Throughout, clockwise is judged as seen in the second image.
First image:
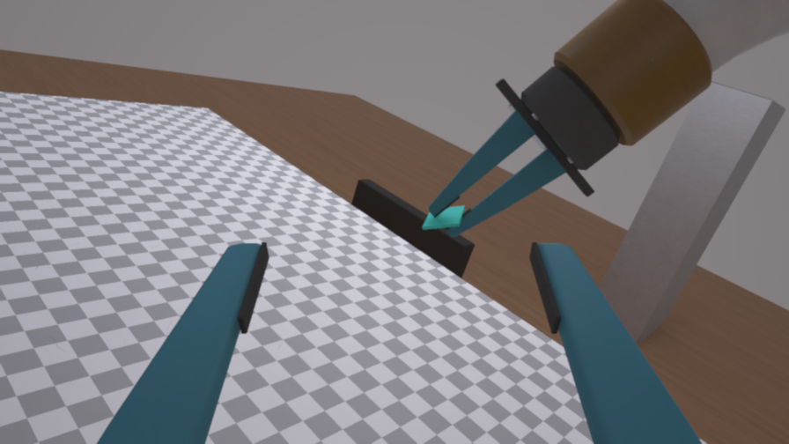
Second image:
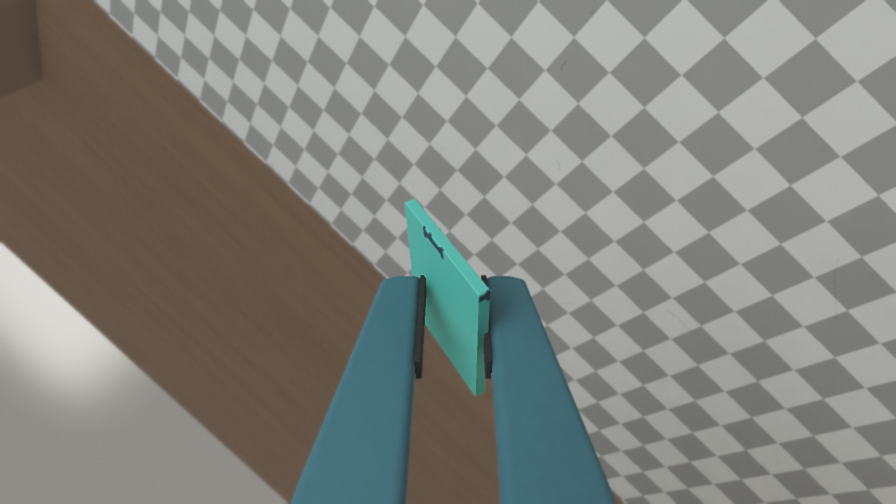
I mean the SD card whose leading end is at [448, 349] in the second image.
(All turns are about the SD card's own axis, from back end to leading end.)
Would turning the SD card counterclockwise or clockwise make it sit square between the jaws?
Clockwise
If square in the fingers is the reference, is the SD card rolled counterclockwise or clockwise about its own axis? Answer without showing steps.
Counterclockwise
